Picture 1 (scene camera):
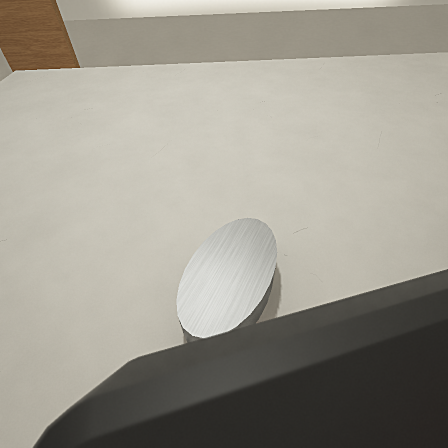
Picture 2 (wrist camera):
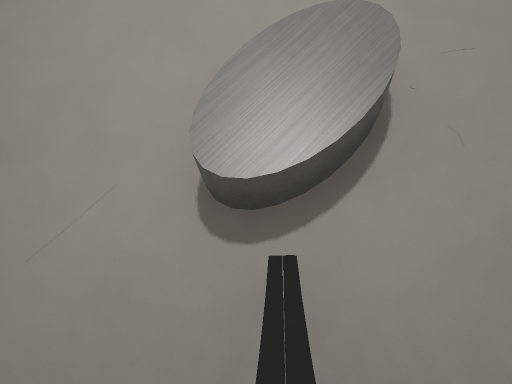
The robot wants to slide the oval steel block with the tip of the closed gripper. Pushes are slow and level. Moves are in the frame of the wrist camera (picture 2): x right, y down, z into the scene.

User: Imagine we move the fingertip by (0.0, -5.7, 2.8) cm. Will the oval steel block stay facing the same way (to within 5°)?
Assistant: No.
